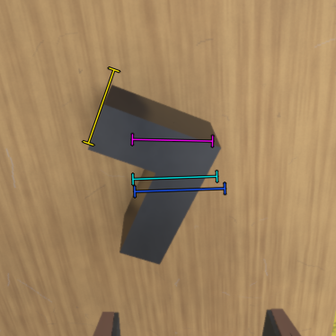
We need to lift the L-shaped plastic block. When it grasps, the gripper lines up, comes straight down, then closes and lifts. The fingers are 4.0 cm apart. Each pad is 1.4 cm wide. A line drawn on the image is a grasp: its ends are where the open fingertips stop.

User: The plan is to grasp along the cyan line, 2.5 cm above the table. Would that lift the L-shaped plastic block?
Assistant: Yes.
